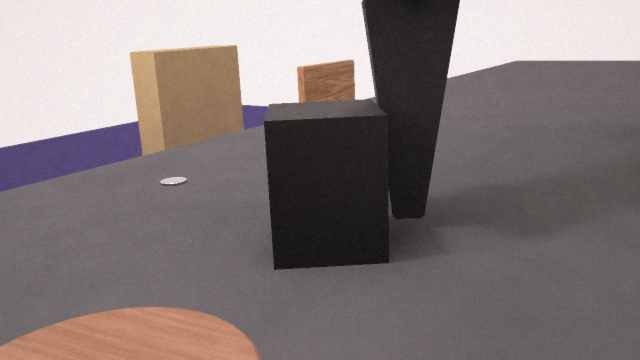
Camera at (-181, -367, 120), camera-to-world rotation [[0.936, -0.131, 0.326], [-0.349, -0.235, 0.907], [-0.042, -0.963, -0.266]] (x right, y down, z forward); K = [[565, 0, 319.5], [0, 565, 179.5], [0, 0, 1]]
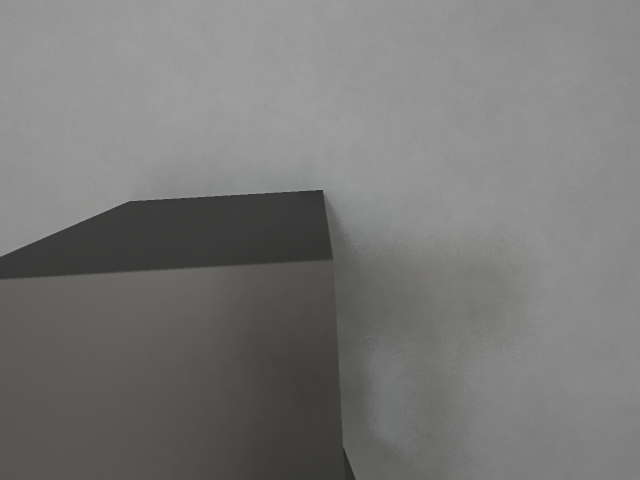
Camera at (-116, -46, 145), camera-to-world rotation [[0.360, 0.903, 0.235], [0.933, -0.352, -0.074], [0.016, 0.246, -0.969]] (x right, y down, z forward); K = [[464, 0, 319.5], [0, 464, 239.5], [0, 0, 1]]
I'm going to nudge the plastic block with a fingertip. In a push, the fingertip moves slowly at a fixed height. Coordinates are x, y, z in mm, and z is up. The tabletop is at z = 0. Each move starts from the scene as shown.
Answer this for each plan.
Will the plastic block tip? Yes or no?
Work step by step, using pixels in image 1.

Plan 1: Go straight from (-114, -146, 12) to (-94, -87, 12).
Center of mass: (325, 178)
Path: (298, 276) to (297, 227)
The push is 12 mm up, and the edge of the base is 33 mm past the center of mass.
Tipping takes table friction over about 2.8, and most tables have less.
Answer: No

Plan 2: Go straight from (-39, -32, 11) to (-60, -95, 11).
Center of mass: (325, 178)
Path: (349, 190) to (361, 224)
The push is 11 mm up, and the edge of the base is 34 mm past the center of mass.
Tipping takes table friction over about 3.1, and most tables have less.
Answer: No

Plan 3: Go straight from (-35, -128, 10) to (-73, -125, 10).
Center of mass: (325, 178)
Path: (429, 237) to (362, 248)
The push is 10 mm up, and the edge of the base is 34 mm past the center of mass.
Tipping takes table friction over about 3.4, and most tables have less.
Answer: No
